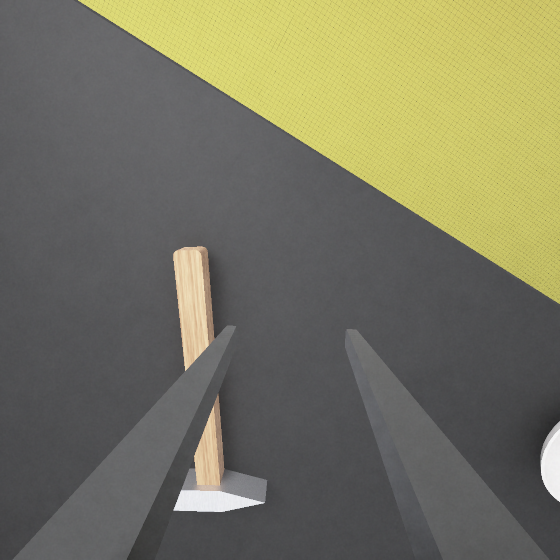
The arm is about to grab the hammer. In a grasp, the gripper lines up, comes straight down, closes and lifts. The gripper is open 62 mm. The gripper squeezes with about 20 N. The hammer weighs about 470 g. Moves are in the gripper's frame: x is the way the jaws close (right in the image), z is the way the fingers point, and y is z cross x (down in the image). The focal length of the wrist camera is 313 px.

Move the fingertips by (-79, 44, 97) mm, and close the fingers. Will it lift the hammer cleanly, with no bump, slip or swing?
No

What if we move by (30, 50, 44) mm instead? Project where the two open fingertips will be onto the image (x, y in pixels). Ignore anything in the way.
(289, 373) and (372, 375)

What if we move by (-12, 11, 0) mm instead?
(217, 350) and (323, 354)
